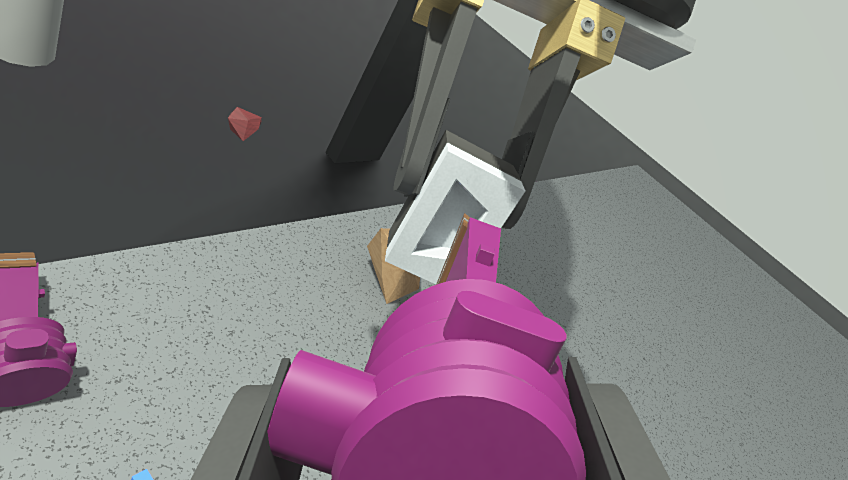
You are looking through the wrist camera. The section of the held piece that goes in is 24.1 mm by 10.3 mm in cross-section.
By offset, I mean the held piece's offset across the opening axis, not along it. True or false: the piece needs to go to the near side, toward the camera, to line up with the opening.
False

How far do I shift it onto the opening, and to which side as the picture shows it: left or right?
2.9 mm to the left

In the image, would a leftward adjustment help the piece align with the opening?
Yes

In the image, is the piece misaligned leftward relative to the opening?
No

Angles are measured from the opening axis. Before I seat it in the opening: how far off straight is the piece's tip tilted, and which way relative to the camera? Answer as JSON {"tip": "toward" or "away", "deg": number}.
{"tip": "away", "deg": 7}

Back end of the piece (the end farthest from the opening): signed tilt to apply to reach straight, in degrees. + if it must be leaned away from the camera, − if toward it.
7°

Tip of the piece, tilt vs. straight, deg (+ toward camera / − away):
-7°

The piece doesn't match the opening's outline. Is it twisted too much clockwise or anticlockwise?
anticlockwise

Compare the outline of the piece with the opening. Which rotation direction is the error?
Counterclockwise

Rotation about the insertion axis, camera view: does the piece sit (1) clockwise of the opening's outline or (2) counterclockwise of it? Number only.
2

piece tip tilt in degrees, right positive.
4

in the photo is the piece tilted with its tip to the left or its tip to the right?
right
